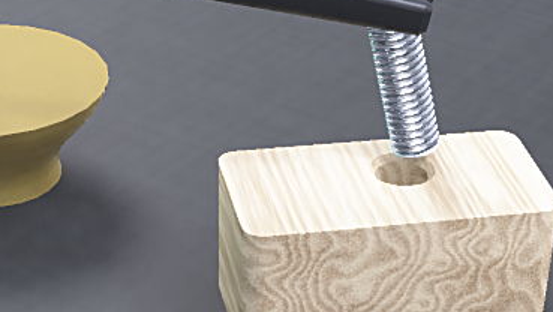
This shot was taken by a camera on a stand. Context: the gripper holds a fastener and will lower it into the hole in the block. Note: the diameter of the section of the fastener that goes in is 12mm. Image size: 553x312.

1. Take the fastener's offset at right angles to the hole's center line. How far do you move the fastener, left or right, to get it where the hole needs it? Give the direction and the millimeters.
3.0 mm left
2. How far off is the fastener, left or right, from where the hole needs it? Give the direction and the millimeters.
3.0 mm right
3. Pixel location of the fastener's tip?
[416, 147]
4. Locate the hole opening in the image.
[401, 169]
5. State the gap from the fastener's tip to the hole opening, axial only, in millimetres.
1.5 mm
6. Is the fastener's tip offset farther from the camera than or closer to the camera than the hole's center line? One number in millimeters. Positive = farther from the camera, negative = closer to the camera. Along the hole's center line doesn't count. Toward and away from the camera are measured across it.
8.5
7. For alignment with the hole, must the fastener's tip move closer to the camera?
Yes
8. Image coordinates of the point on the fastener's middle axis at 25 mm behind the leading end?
[398, 52]
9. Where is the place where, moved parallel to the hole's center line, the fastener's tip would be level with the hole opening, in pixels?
[415, 152]
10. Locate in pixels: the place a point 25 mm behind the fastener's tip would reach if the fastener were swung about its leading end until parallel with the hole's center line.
[424, 50]
